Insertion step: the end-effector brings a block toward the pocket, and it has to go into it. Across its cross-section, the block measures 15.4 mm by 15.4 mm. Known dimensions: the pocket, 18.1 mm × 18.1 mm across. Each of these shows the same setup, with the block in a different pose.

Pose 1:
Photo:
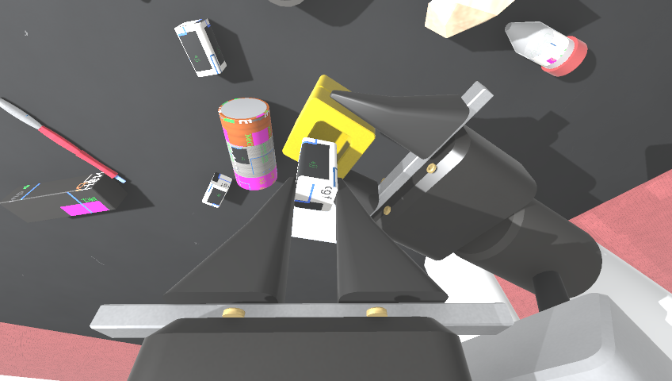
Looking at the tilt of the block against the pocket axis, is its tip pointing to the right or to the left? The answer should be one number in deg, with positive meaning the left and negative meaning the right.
8
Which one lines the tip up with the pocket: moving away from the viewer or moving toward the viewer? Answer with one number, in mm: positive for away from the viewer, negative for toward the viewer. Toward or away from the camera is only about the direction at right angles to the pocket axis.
-2.9
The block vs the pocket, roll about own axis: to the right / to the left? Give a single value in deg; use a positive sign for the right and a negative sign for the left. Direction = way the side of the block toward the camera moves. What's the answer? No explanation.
-16
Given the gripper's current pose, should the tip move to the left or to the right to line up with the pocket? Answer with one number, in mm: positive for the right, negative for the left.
3.5
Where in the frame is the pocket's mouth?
(327, 144)
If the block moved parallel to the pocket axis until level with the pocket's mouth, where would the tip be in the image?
(318, 148)

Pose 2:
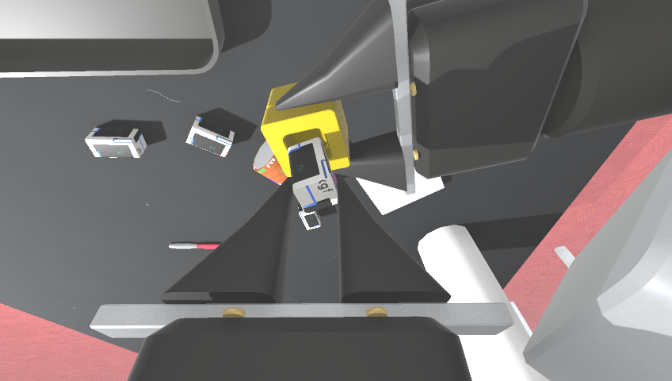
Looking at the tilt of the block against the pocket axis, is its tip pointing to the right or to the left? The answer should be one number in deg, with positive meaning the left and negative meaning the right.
10
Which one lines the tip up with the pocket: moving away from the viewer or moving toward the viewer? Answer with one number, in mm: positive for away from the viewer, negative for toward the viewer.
-2.2
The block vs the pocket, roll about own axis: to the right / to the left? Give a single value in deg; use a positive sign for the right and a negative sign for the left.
-1
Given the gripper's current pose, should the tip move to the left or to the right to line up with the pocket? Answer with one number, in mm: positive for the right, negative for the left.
-0.5
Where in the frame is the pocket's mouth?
(308, 148)
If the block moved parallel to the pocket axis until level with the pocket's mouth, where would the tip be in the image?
(309, 152)

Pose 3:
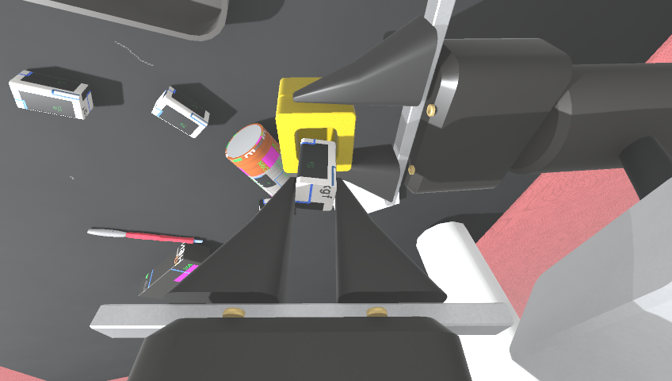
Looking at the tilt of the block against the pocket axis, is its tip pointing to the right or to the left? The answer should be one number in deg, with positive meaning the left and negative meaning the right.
-4
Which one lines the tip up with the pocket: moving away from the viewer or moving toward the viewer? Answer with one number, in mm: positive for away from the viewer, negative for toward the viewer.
-3.5
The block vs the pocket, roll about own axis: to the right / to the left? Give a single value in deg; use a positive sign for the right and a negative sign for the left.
7
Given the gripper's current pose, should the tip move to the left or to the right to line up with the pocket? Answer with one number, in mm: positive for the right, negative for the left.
0.2
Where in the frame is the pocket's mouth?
(317, 146)
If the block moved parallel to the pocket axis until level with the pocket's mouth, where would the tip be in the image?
(317, 152)

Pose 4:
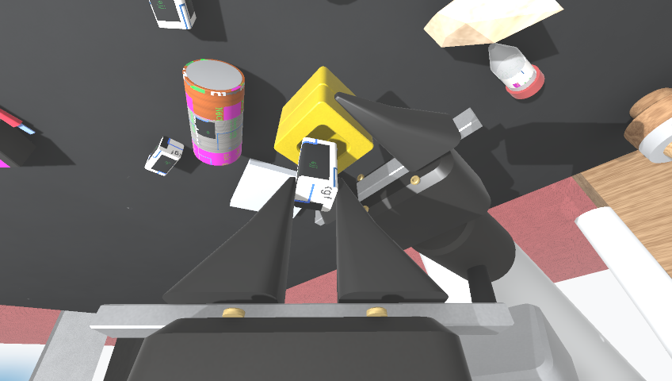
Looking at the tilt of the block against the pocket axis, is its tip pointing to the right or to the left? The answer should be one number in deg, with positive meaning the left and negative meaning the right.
0
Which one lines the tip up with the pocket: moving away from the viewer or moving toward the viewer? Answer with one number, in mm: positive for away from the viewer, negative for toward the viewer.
-3.1
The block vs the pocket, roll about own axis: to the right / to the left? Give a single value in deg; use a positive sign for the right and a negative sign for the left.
-30
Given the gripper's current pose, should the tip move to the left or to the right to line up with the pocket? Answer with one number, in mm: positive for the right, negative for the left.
2.9
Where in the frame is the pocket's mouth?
(323, 147)
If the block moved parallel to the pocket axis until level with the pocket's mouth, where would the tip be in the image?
(317, 152)

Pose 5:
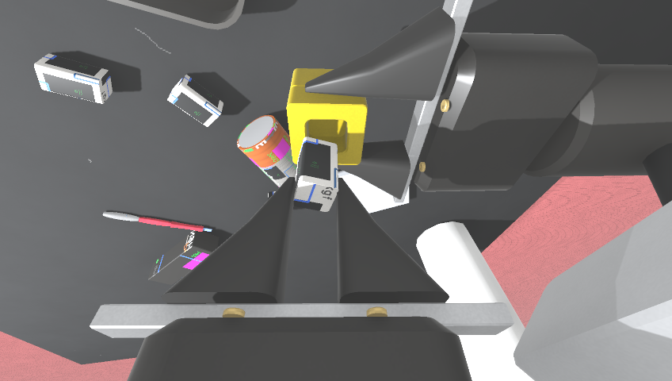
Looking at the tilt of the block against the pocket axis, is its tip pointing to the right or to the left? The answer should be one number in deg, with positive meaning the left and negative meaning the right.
0
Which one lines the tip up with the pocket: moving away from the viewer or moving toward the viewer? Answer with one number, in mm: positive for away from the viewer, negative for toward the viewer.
-6.6
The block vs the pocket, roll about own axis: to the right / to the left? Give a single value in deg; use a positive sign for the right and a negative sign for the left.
16
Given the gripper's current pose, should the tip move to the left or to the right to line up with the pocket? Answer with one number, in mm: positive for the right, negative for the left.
4.4
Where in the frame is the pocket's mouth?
(327, 137)
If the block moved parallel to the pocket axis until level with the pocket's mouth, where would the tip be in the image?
(317, 149)

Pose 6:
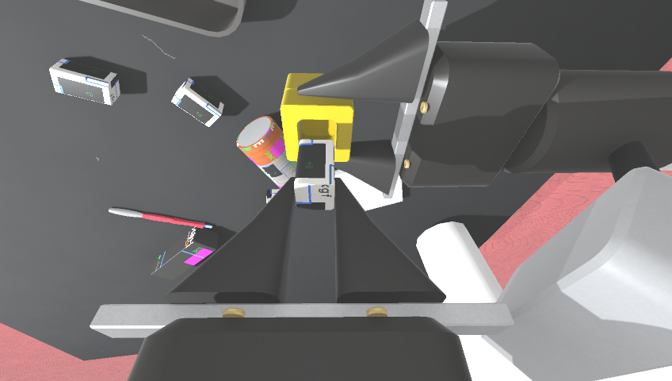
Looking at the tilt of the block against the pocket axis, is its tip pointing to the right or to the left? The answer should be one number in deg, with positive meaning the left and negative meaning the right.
0
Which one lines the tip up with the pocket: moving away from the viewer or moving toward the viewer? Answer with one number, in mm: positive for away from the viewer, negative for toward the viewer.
0.0
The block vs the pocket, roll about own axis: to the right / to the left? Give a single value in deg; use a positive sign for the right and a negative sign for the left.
0
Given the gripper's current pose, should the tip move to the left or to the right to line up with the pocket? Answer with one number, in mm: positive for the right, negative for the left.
0.0
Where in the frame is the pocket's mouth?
(317, 136)
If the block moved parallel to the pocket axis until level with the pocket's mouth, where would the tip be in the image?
(317, 136)

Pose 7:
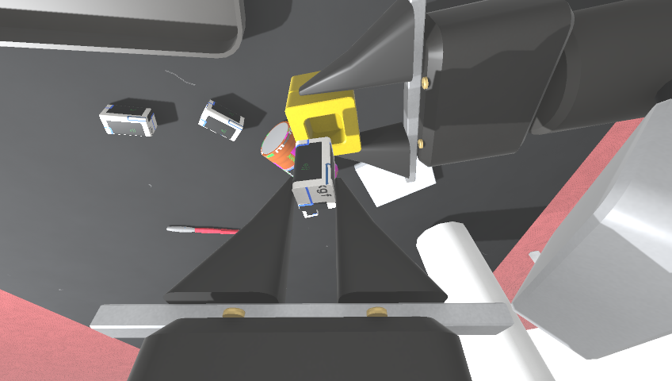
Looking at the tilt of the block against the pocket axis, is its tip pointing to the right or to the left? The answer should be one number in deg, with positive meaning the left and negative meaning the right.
1
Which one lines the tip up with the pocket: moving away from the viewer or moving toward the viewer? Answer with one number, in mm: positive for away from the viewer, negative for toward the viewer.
1.8
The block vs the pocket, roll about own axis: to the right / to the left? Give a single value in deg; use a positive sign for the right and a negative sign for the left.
3
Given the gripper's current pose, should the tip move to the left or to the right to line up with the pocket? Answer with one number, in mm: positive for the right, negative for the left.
4.4
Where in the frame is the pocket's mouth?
(325, 132)
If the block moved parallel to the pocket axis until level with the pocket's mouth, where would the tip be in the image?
(316, 128)

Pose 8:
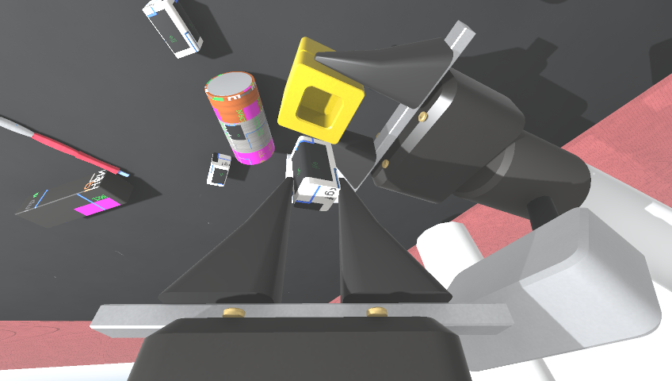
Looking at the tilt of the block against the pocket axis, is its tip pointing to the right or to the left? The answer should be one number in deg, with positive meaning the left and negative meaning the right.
9
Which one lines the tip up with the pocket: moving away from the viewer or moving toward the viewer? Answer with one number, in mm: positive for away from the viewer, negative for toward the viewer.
-9.9
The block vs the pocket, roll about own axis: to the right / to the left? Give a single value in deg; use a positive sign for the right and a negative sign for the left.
0
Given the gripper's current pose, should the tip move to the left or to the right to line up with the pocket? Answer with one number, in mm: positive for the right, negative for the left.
3.0
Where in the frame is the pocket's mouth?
(319, 109)
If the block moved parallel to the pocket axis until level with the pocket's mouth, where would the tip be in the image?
(312, 126)
